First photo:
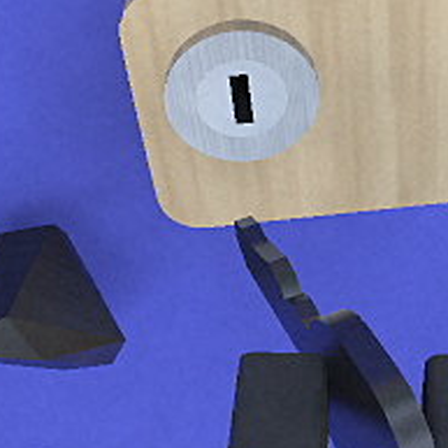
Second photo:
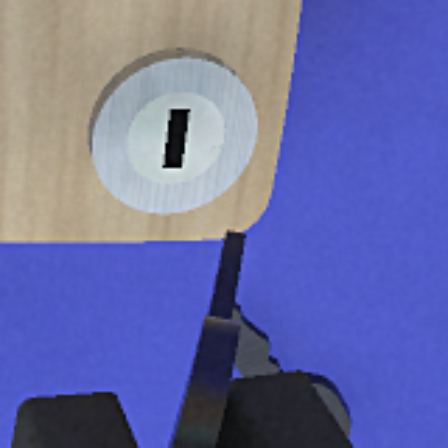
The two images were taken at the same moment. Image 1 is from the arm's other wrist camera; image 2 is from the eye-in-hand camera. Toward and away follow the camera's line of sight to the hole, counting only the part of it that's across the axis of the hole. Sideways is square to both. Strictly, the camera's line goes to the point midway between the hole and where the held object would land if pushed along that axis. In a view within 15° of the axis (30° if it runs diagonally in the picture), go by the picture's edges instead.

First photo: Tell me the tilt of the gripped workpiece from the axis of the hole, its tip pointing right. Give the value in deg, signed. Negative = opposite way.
-21

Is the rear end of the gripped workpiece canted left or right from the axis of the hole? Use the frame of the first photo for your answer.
Right

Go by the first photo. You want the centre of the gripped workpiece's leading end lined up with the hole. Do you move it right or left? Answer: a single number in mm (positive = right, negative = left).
0

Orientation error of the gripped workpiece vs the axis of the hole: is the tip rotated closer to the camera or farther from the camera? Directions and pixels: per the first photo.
Farther

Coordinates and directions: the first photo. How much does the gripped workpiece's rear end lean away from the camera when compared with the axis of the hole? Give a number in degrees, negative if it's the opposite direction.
-3
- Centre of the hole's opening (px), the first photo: (241, 99)
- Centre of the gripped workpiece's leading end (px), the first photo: (243, 226)
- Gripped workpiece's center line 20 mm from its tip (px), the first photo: (307, 327)
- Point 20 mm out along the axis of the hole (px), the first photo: (242, 178)
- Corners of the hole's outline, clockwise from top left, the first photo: (228, 75), (247, 73), (254, 122), (235, 124)
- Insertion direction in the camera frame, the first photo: [-0.13, -0.67, 0.73]
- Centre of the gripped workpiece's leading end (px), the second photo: (231, 250)
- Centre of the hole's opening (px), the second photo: (176, 138)
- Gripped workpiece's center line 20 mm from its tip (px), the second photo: (210, 351)
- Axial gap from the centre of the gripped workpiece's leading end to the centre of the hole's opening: 30 mm
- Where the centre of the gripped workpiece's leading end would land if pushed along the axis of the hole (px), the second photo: (176, 137)
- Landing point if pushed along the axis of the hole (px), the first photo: (241, 100)

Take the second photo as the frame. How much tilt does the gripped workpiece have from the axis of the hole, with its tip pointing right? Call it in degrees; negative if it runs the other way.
18

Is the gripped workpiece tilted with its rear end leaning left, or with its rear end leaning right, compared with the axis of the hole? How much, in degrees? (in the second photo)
18° left
